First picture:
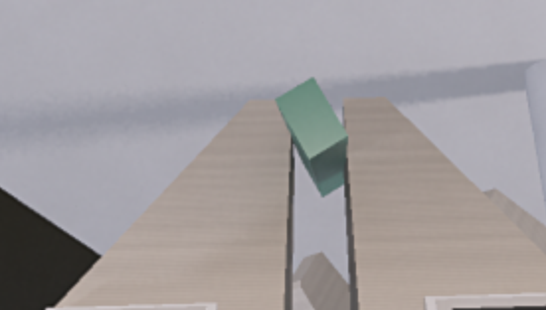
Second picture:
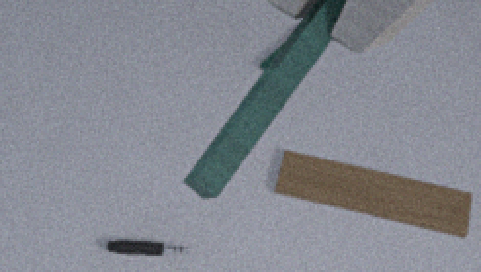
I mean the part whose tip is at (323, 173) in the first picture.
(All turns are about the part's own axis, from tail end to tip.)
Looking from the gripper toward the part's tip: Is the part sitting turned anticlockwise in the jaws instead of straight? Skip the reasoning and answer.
yes
